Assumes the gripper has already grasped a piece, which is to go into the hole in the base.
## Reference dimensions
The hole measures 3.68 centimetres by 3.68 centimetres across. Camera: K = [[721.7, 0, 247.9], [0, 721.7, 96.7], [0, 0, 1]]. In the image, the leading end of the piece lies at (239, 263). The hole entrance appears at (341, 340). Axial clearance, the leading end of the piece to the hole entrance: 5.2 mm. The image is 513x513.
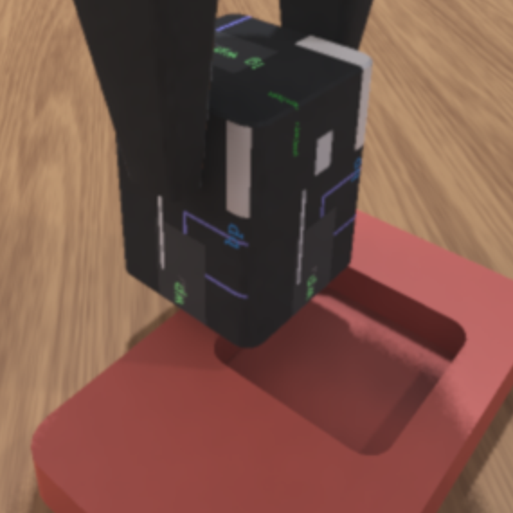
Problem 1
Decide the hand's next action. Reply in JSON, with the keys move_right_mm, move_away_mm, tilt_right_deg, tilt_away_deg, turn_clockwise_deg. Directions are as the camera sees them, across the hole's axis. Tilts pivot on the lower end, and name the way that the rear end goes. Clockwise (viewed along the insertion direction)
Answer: {"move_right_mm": 20.5, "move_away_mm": -13.5, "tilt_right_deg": -1, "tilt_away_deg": -1, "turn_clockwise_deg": -1}
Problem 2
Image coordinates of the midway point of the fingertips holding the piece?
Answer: (248, 136)
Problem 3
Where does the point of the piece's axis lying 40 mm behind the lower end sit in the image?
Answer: (242, 87)
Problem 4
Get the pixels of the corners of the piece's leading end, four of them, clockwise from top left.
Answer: (121, 268), (232, 196), (354, 259), (249, 354)
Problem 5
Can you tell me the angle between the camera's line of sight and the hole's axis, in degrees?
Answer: 44°
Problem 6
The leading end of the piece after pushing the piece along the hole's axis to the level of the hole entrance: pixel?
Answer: (239, 283)
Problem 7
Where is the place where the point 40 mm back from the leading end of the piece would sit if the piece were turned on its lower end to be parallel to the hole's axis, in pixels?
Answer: (240, 89)
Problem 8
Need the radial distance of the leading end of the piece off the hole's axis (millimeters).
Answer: 25 mm
